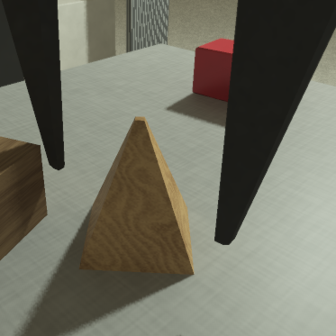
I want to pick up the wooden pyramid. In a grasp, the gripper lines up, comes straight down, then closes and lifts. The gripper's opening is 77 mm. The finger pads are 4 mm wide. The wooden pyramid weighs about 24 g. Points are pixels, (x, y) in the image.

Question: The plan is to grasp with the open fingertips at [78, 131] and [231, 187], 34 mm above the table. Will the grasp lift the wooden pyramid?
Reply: No
